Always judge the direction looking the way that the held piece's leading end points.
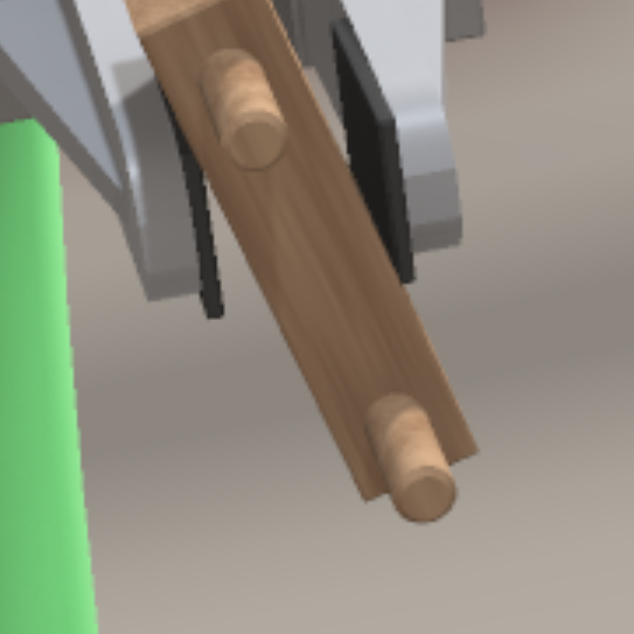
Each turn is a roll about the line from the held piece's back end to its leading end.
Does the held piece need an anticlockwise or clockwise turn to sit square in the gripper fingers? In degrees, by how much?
Anticlockwise, 16°
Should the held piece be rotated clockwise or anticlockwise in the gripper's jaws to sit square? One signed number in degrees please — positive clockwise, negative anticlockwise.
-16
